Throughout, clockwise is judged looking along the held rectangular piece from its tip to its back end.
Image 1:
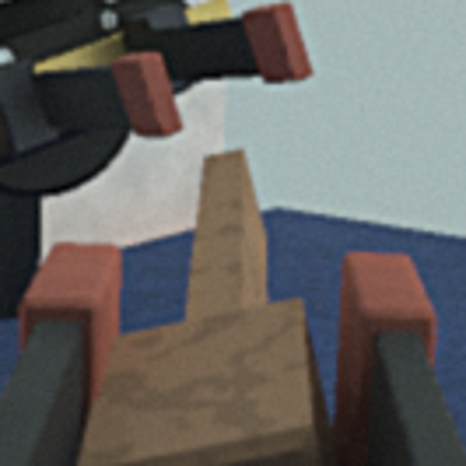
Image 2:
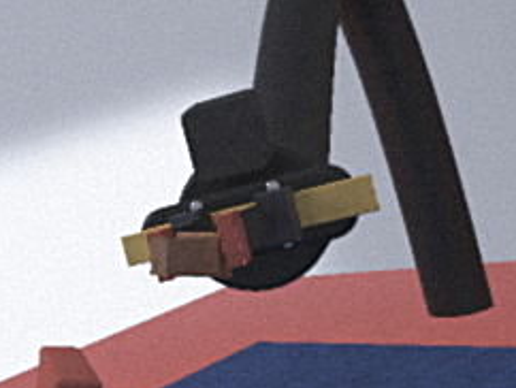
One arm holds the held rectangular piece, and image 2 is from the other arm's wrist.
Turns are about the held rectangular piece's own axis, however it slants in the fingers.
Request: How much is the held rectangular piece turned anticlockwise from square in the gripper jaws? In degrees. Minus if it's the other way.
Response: -15

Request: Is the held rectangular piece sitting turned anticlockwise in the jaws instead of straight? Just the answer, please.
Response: No
